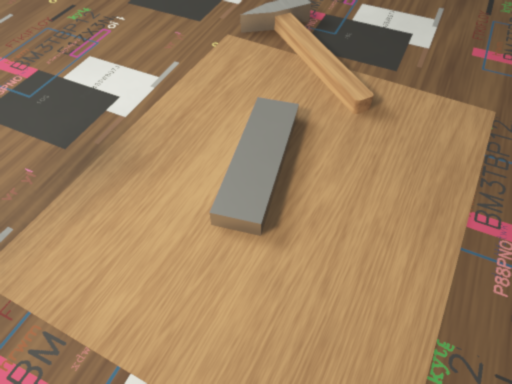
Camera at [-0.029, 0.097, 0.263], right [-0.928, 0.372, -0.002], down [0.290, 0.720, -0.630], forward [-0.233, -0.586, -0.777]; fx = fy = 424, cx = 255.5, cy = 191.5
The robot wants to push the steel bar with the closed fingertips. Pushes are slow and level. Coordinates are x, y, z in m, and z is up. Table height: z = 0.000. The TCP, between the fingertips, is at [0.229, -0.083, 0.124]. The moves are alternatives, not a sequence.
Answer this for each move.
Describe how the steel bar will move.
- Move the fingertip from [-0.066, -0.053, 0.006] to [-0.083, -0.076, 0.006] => It slides along with almost no turn.
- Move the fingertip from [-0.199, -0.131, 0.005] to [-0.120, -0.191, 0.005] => It slides, and turns counterclockwise by about 45° (seen from above).
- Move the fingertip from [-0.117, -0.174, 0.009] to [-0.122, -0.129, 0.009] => It slides, and turns clockwise by about 10° (seen from above).
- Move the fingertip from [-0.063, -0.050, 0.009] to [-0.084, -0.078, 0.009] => It slides along with almost no turn.
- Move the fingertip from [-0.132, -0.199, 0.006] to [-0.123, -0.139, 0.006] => It slides, and turns clockwise by about 10° (seen from above).
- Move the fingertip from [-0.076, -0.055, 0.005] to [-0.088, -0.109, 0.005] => It slides, and turns clockwise by about 15° (seen from above).
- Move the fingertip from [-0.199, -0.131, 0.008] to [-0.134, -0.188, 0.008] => It slides, and turns counterclockwise by about 40° (seen from above).
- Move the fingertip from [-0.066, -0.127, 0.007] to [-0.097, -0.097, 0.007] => It slides, and turns counterclockwise by about 20° (seen from above).
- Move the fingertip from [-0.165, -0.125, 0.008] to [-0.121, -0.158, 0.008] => It slides, and turns counterclockwise by about 40° (seen from above).
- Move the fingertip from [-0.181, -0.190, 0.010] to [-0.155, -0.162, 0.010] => It slides along with almost no turn.
